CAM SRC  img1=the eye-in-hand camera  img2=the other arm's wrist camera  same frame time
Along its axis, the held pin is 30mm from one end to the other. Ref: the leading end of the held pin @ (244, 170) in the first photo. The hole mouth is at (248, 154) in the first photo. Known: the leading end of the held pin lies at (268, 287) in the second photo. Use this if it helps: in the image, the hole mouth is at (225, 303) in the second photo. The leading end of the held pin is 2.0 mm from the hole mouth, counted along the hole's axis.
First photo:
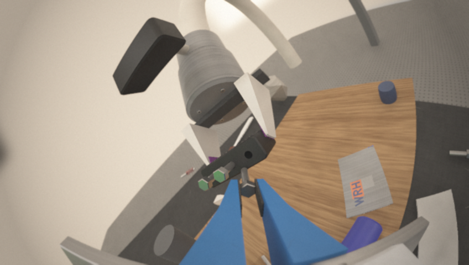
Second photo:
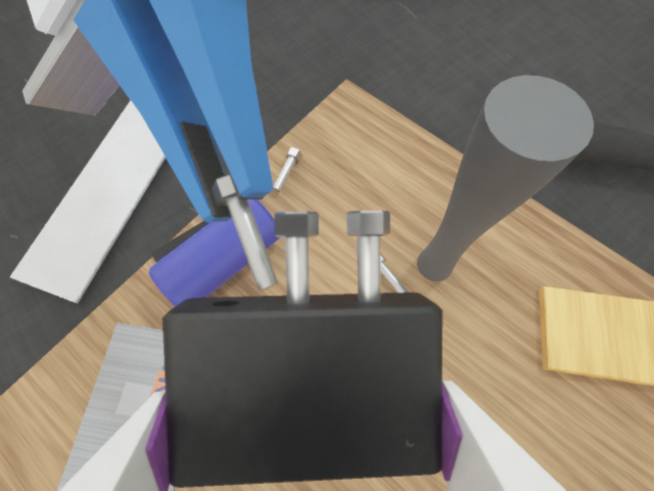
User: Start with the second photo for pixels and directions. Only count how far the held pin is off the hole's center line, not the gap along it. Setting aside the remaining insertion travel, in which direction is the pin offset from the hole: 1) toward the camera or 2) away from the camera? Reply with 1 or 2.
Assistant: 2

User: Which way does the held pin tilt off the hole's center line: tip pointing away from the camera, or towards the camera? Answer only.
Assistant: Towards

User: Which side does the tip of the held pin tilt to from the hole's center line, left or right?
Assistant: Right
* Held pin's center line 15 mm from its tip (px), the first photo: (246, 179)
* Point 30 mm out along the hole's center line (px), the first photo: (231, 171)
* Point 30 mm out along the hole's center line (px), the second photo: (221, 171)
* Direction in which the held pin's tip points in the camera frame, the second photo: [0.36, 0.92, -0.14]
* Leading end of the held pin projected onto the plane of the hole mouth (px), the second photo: (268, 295)
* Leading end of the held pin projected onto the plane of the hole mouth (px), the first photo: (245, 169)
